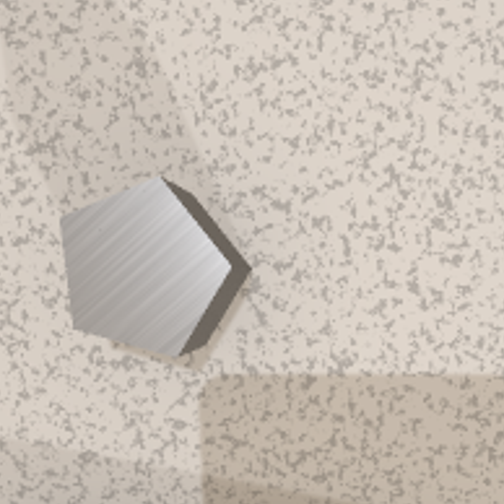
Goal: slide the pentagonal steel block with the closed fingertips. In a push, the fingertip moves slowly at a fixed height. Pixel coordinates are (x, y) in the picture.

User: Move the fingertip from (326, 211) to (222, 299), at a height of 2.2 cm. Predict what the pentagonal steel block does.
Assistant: It slides, and turns clockwise by about 40° (seen from above).
